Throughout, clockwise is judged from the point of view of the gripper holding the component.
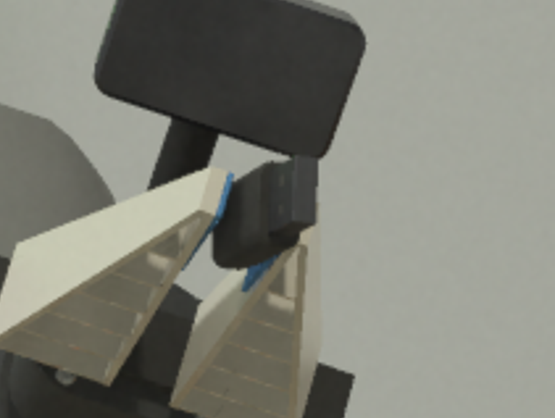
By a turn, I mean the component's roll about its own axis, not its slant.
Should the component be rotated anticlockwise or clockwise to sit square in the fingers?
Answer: Anticlockwise
